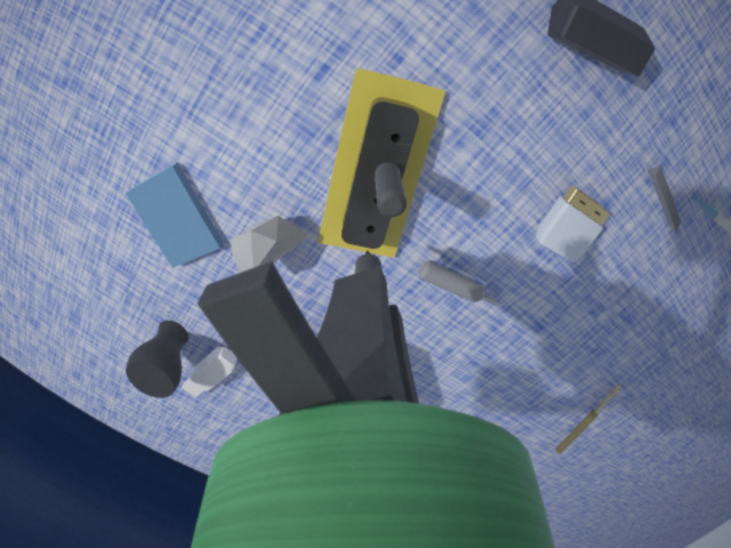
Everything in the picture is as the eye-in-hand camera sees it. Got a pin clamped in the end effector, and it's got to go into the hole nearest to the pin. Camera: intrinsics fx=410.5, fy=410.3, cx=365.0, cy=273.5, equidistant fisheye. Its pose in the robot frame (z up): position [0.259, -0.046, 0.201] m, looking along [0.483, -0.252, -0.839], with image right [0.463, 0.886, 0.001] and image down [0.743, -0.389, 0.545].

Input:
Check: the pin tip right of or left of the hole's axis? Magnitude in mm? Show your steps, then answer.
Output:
Leading end at x=367, y=250, hole at x=370, y=229
Gap along the axis ≈ 20.1 mm
Pushed straight in, it lands at x=367, y=230
Its miss has a component of 3.4 px left
Scale that way ≈ 2.01 px/mm
Offset = 3.4 / 2.01 = 1.7 mm
Answer: left, 1.7 mm

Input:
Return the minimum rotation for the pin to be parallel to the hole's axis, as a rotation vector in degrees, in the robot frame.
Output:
[3, 4, 0]

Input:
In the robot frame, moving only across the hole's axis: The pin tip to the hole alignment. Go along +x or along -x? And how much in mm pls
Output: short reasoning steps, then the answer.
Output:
Move right ≈ 1.7 mm, along [0.44, 0.90, 0.00]
Move farther from the camera ≈ -0.7 mm, along [0.90, -0.44, 0.00]
x: 1.7 × 0.44 + -0.7 × 0.9 = 0.1 mm
Answer: +x, 0.1 mm

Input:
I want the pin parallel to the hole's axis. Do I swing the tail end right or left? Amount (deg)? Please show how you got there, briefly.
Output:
Leading end at x=367, y=250
10 mm back along its center line: x=368, y=260
If it were straight, that would be at x=367, y=261
The difference has a component of 0.4 px right
At about 2.3 px/mm, that's 0.4 / 2.3 = 0.2 mm
Its tail end leans asin(0.2 / 10) = 1° that way, so its leading end points left
Answer: left, 1°

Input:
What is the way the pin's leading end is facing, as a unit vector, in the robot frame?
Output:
[0.08, -0.06, -1.00]

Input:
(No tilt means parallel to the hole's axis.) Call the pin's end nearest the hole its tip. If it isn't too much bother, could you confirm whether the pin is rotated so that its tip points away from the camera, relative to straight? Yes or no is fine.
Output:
Yes

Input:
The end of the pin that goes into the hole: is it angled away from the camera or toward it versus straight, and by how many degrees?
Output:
Away from the camera, 5°

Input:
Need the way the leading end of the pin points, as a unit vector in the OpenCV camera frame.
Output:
[-0.02, -0.46, 0.89]

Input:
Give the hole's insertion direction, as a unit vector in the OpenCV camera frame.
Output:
[0.00, -0.54, 0.84]

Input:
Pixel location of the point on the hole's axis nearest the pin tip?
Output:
x=371, y=249
